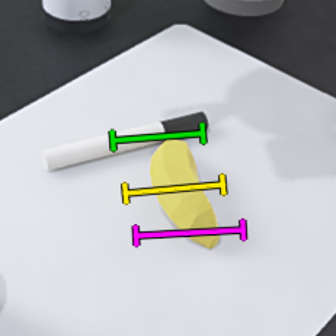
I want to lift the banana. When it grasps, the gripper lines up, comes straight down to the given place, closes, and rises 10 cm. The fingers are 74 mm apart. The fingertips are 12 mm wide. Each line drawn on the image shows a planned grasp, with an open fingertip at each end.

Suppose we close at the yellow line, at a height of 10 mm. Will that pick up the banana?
Yes
